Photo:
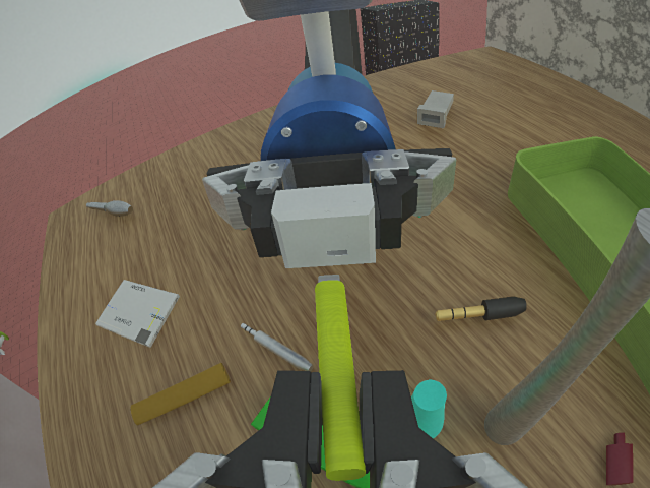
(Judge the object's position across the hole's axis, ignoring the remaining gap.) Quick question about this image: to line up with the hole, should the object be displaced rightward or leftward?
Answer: It should be displaced rightward.

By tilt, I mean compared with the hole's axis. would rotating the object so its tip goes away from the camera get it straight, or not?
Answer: no

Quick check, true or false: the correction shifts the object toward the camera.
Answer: True

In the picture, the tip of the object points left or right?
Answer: left
